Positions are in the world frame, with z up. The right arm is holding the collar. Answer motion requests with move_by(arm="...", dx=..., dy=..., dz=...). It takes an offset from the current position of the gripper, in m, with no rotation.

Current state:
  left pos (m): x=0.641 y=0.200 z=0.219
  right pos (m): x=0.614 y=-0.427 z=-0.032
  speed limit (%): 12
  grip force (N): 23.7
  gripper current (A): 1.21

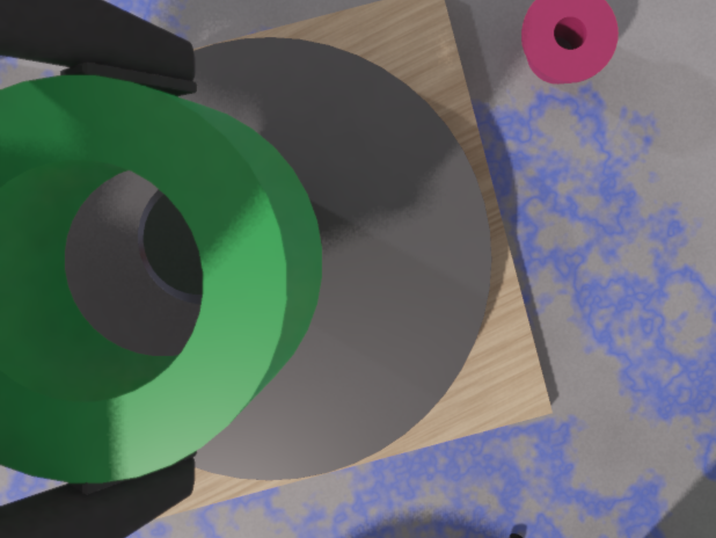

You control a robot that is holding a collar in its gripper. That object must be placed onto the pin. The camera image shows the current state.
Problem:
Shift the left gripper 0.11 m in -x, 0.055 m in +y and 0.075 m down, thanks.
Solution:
move_by(arm="left", dx=-0.110, dy=0.055, dz=-0.075)
